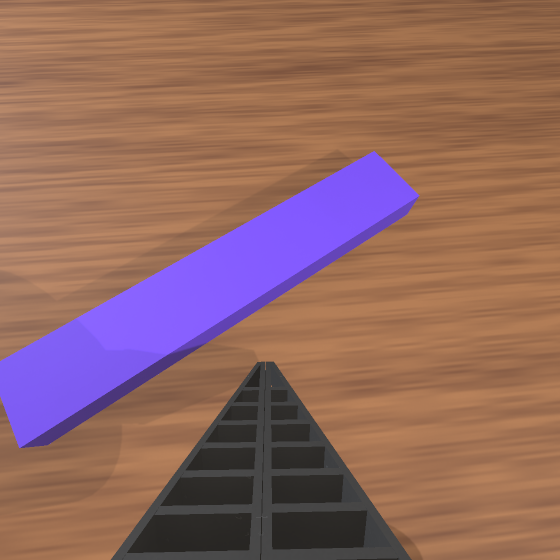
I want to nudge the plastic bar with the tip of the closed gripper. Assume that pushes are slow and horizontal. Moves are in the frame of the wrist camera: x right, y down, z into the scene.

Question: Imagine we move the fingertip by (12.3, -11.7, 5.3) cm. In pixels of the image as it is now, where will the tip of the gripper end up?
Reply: (468, 158)

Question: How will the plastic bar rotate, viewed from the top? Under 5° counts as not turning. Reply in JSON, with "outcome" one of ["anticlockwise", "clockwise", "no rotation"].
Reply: {"outcome": "no rotation"}
